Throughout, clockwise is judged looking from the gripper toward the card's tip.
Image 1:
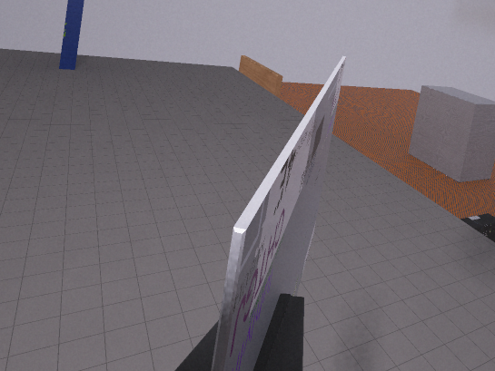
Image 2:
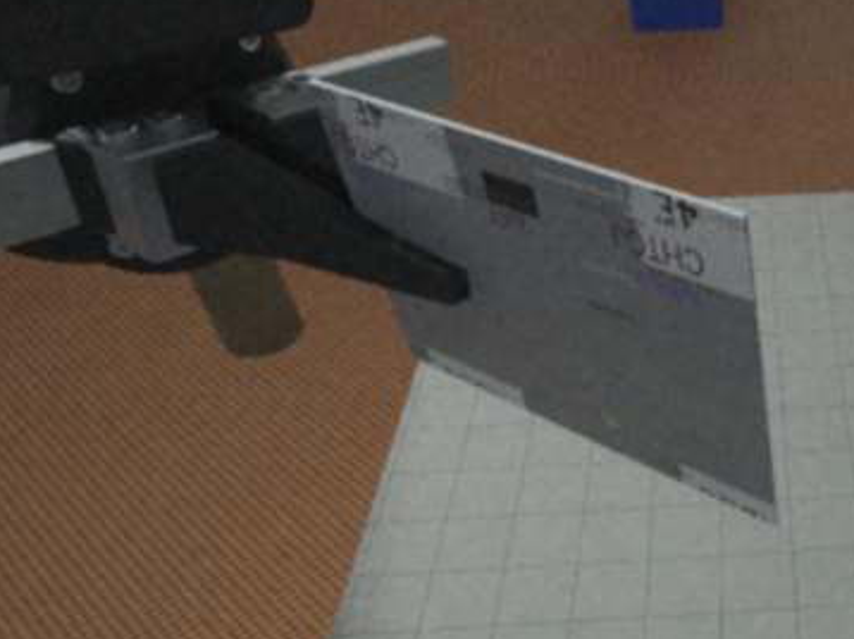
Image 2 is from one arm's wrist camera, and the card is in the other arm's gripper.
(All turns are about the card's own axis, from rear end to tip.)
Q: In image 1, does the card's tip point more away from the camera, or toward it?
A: Away
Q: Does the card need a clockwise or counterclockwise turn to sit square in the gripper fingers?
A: Counterclockwise
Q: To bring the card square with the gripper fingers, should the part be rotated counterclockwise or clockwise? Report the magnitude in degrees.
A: 8° counterclockwise
